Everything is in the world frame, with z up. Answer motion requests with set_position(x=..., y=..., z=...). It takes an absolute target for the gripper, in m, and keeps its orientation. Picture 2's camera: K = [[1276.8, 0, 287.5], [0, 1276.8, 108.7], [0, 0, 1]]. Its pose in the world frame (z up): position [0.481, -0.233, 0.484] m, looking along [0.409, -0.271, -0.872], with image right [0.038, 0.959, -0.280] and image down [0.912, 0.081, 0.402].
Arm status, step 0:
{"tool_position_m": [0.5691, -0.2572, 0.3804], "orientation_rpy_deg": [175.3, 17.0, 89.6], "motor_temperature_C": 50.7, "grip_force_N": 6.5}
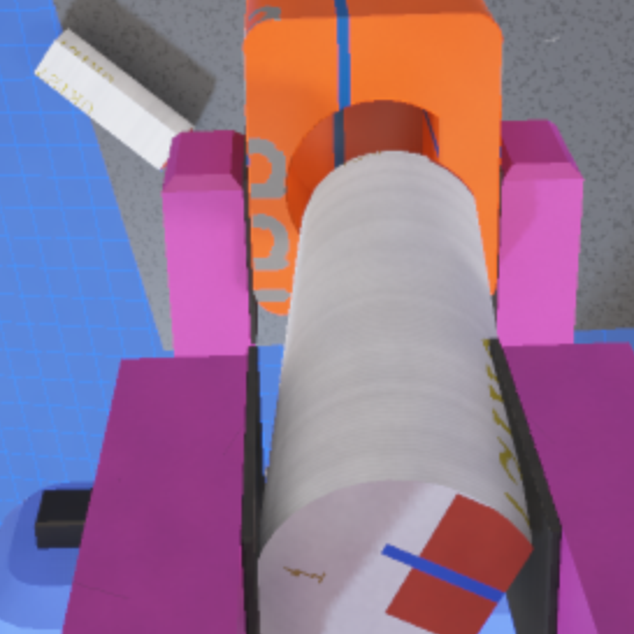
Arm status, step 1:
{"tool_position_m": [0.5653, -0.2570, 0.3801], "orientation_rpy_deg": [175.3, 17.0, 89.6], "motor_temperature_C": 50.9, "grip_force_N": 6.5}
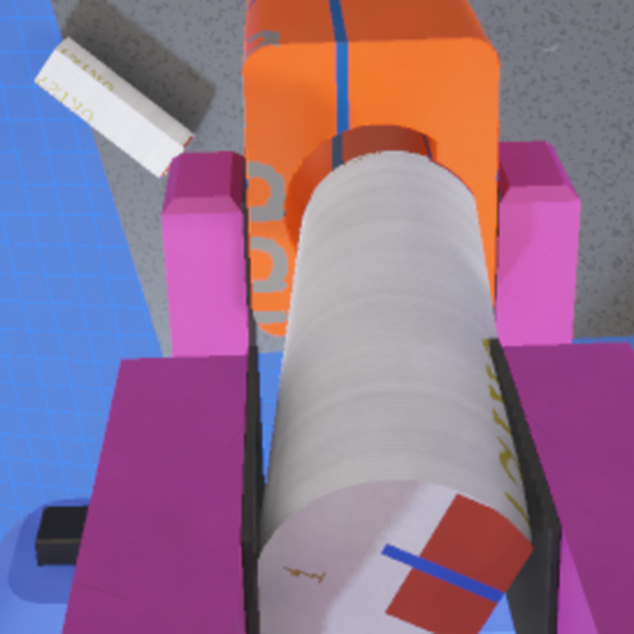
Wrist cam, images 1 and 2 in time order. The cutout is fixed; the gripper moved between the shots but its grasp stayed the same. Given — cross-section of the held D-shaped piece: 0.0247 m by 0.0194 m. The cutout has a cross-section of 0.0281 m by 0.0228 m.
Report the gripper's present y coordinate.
-0.2570 m

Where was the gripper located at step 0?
[0.5691, -0.2572, 0.3804]
